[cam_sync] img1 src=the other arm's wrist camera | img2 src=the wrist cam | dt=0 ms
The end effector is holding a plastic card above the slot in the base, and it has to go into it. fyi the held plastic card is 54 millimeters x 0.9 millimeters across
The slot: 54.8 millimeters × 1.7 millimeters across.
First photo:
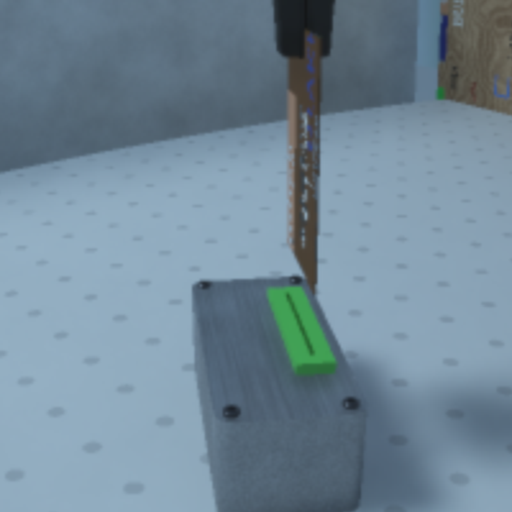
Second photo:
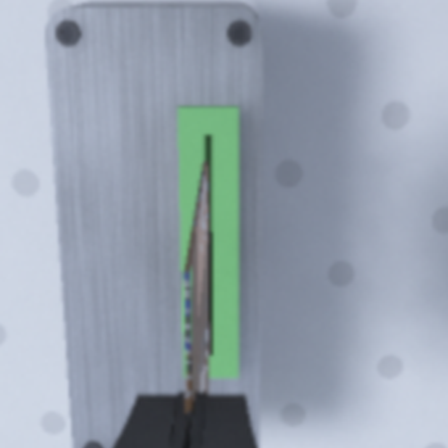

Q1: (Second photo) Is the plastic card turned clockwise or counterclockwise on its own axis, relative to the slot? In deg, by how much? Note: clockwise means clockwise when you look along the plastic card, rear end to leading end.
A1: 0°

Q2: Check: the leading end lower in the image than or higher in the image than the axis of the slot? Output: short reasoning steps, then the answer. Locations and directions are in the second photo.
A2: Leading end at [206, 283], slot at [209, 250]
Gap along the axis ≈ 22.7 mm
Pushed straight in, it lands at [208, 256]
Its miss has a component of 6.3 px toward the bottom of the picture
Scale that way ≈ 4.03 px/mm
Offset = 6.3 / 4.03 = 1.6 mm
So: Lower

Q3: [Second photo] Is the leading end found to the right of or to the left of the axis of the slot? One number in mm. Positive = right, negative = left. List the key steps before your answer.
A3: Leading end at [206, 283], slot at [209, 250]
Gap along the axis ≈ 22.7 mm
Pushed straight in, it lands at [208, 256]
Its miss has a component of 0.5 px left
Scale that way ≈ 4.13 px/mm
Offset = 0.5 / 4.13 = 0.1 mm
So: -0.1
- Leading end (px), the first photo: [300, 267]
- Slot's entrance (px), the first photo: [299, 321]
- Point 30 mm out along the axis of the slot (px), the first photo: [300, 246]
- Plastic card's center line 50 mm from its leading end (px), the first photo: [302, 131]
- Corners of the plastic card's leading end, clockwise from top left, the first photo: [287, 243], [290, 242], [315, 294], [313, 294]
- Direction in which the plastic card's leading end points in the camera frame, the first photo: [0.02, 0.87, 0.49]
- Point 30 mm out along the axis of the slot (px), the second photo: [205, 285]
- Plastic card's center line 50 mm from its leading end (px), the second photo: [198, 363]
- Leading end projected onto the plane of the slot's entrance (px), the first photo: [299, 323]

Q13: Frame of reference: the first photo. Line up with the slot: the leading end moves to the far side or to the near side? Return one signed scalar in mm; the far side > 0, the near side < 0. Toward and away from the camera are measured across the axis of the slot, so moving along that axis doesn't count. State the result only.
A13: 1.6
